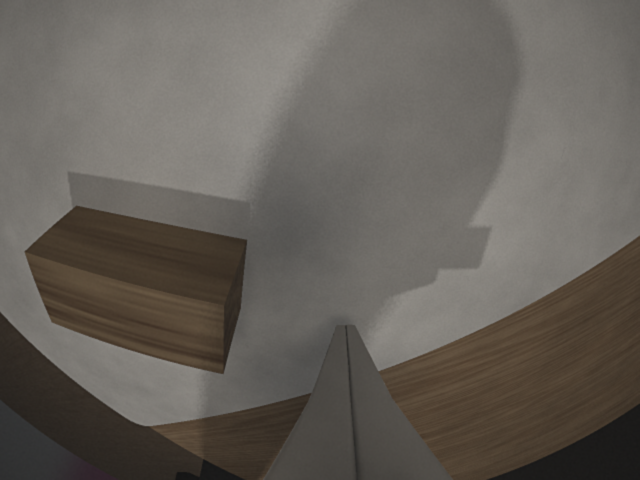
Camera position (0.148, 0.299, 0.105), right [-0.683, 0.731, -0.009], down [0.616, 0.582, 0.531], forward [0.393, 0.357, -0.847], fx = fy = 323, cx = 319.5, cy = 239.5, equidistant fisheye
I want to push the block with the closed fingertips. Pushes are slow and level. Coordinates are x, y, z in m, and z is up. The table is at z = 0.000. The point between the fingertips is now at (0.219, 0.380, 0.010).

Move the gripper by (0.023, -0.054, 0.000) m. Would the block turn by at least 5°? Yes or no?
No

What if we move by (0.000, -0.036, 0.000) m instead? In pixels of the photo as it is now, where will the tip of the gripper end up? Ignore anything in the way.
(280, 288)

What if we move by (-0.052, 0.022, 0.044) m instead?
(508, 374)

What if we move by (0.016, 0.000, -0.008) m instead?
(320, 335)
